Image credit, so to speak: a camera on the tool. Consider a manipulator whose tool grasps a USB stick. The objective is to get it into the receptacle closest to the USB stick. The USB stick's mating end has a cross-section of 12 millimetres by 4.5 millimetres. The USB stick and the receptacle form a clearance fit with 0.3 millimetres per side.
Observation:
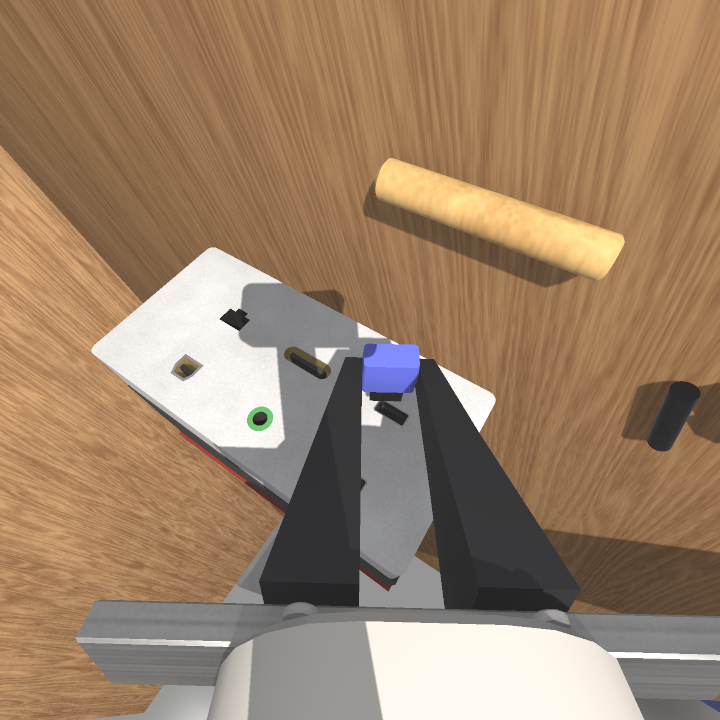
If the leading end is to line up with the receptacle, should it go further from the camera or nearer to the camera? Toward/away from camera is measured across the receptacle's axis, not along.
nearer

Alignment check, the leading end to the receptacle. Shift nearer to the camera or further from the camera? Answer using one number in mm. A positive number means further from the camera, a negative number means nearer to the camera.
-3.2

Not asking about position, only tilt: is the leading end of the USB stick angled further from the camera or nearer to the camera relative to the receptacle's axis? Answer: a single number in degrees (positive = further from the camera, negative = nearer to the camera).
+1

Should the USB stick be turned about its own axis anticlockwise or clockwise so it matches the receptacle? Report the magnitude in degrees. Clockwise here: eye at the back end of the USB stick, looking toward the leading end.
32 degrees clockwise
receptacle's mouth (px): (391, 412)
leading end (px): (385, 395)
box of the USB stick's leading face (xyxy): [369, 390, 401, 401]
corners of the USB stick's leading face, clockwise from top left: (369, 390), (400, 390), (401, 401), (369, 400)
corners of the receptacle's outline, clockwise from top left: (381, 399), (408, 415), (402, 425), (374, 409)
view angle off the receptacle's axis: 23 degrees
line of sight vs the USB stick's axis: 24 degrees
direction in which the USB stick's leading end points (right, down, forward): [-0.01, 0.50, 0.87]
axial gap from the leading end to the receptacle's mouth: 7.4 mm
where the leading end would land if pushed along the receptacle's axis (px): (384, 403)
